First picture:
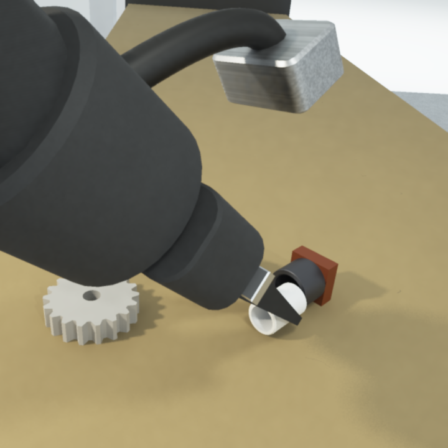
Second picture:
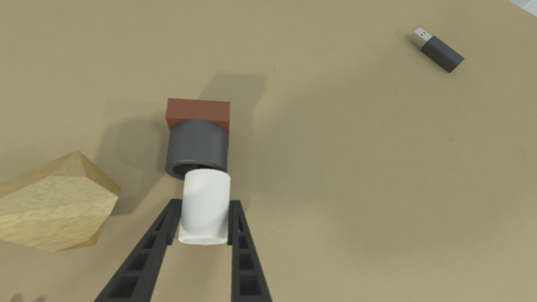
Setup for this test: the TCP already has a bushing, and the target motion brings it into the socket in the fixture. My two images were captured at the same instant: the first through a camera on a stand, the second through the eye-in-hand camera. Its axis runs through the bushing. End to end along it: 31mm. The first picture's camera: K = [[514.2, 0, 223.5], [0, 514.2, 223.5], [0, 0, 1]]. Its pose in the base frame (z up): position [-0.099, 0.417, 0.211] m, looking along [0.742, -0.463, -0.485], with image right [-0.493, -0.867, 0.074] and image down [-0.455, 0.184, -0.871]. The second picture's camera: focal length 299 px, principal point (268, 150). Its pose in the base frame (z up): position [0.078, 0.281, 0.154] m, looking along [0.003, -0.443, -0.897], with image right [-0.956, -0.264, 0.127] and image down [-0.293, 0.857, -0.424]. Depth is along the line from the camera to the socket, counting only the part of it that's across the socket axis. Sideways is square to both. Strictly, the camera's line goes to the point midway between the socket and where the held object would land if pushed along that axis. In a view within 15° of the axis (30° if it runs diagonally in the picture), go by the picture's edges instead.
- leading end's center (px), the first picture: (292, 298)
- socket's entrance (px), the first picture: (287, 290)
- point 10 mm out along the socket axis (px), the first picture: (277, 296)
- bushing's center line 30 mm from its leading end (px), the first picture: (262, 318)
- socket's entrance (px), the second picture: (196, 172)
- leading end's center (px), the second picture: (208, 177)
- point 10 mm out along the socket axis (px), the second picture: (194, 192)
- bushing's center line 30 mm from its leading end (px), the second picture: (203, 239)
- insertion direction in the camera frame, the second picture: [-0.01, -0.90, 0.43]
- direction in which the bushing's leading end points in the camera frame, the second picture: [-0.01, -0.90, 0.43]
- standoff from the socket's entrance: 1 mm
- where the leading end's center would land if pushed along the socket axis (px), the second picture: (208, 174)
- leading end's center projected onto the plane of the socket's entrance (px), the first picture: (293, 297)
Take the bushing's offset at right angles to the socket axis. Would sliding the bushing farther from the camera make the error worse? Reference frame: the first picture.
No
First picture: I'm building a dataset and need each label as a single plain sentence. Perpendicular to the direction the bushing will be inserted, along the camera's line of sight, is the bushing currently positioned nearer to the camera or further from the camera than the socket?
It is positioned nearer to the camera.
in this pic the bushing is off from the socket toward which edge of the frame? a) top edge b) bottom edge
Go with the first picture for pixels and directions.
b
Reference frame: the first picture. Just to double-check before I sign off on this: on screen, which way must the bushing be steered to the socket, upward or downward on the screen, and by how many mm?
Upward, 6 mm
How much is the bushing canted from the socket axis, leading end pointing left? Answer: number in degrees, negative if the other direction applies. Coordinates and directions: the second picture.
0
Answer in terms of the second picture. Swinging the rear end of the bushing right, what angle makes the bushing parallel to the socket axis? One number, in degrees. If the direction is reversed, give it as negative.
0
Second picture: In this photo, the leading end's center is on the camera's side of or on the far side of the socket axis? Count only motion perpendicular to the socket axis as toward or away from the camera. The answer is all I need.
far side
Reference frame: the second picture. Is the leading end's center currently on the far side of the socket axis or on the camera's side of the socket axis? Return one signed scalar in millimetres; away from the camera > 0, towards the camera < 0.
2
